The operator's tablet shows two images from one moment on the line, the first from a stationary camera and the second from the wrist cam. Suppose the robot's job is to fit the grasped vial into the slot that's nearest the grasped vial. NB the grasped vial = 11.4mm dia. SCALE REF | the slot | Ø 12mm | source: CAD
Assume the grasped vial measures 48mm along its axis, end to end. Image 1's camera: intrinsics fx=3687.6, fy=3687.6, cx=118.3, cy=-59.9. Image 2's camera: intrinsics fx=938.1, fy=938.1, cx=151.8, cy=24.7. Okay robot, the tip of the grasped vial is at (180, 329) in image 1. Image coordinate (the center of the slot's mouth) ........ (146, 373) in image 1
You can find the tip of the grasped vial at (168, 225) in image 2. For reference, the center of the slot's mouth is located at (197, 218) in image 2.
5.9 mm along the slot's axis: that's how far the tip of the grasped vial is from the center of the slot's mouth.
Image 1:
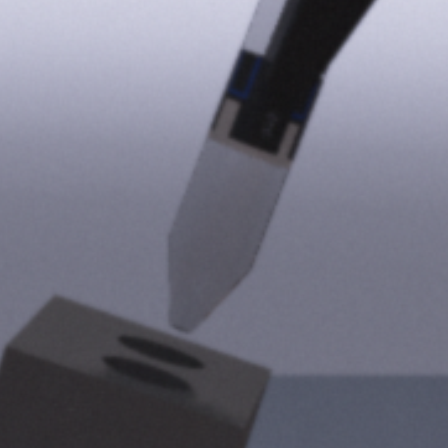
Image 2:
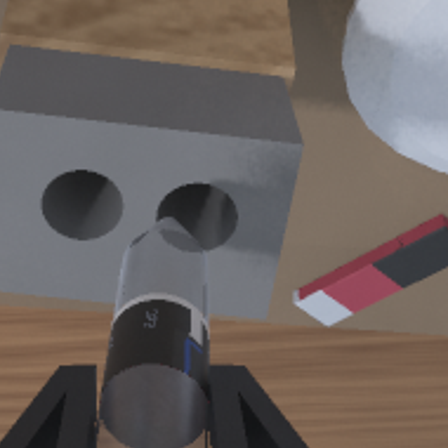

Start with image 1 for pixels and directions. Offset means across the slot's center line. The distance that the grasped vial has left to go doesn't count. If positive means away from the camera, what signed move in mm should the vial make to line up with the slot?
-4.5 mm

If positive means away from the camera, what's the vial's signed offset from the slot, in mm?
+4.5 mm

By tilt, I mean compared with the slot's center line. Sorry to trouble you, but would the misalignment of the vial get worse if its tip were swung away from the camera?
No

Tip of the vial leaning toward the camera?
Yes

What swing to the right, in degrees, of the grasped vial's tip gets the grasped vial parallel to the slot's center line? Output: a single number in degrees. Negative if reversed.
+3

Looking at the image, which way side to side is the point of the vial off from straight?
Left
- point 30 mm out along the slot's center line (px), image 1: (221, 148)
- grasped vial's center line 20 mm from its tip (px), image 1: (236, 182)
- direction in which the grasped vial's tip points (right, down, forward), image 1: [-0.36, 0.93, 0.02]
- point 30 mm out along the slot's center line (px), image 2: (208, 363)
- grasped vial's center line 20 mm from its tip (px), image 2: (161, 314)
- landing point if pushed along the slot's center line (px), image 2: (168, 202)
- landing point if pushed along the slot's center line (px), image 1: (166, 372)

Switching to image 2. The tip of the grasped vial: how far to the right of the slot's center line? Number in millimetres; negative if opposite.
-4.1

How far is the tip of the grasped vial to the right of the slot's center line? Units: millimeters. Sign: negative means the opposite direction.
-4.1
